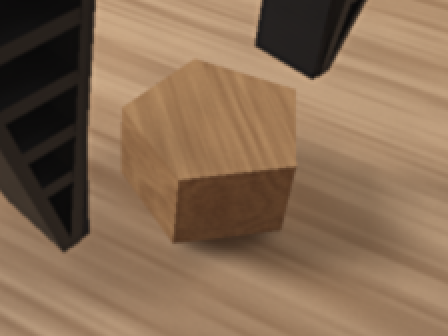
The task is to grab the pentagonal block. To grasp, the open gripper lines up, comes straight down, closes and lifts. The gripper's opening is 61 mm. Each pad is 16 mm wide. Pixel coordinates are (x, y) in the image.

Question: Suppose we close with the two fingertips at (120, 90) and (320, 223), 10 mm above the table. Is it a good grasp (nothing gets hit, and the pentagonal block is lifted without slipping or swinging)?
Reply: Yes.
